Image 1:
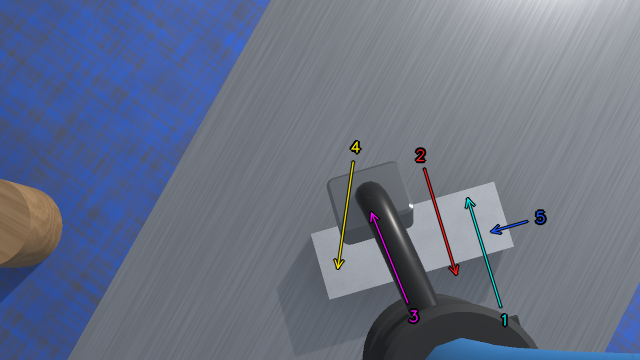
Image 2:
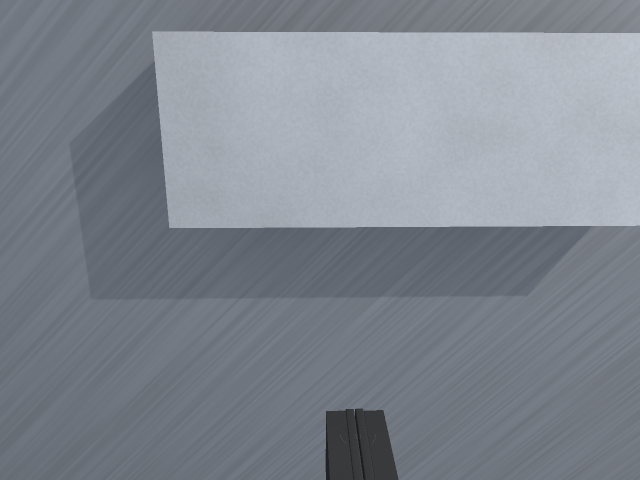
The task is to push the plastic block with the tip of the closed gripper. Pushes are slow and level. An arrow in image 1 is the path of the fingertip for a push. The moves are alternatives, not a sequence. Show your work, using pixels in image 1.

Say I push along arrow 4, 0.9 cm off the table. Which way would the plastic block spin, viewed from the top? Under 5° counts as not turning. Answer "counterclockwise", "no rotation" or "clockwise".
Center of mass: (410, 240)
Path: (353, 161) to (337, 268)
Looking along the push, its line passes 4.3 cm right of the center of mass.
Pushing on the right turns it counterclockwise.
Answer: counterclockwise

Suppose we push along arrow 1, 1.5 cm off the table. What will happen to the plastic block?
Center of mass: (410, 240)
Path: (500, 306) to (467, 198)
Looking along the push, its line passes 4.3 cm right of the center of mass.
Pushing on the right turns it counterclockwise.
Answer: It slides, and turns counterclockwise by about 35° (seen from above).
